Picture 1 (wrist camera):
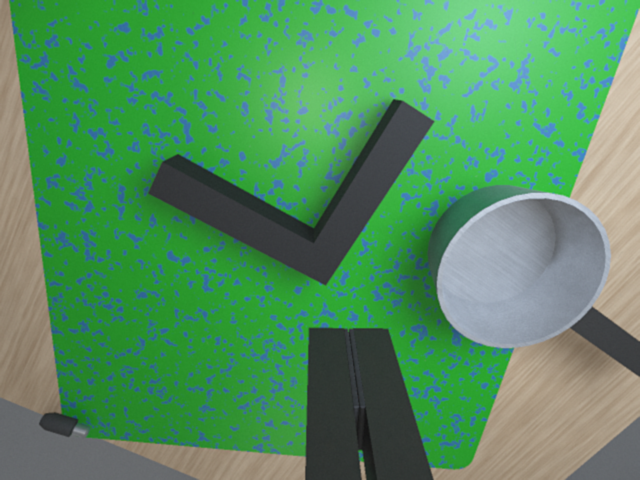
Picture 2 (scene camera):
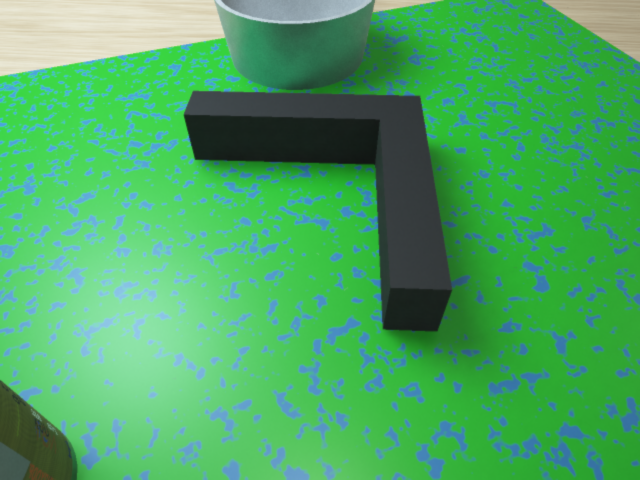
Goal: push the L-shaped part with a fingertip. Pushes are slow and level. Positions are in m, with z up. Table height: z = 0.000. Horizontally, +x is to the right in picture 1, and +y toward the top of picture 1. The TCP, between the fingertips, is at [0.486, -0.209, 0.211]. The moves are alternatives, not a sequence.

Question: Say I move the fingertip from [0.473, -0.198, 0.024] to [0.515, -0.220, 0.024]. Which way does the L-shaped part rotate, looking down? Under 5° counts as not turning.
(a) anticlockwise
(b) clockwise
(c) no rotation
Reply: b

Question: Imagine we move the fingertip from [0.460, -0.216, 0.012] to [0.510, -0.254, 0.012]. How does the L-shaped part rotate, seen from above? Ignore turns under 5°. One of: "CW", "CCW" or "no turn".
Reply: no turn

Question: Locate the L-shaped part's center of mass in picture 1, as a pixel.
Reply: [302, 202]

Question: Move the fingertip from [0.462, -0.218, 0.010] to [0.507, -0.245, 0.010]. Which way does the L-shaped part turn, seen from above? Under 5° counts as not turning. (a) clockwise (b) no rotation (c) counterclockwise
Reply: b

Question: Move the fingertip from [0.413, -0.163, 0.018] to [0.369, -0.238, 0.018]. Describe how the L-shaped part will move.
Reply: It slides, and turns counterclockwise by about 25° (seen from above).

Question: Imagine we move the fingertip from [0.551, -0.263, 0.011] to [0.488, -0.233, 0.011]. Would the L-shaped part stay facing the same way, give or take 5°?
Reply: Yes.

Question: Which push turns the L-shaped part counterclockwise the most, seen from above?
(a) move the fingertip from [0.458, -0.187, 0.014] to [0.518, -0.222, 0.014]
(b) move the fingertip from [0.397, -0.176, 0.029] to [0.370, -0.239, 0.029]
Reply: (b)

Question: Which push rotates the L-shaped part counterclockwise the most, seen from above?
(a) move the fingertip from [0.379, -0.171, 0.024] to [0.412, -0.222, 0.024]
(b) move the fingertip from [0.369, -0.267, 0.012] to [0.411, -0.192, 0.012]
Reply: (a)
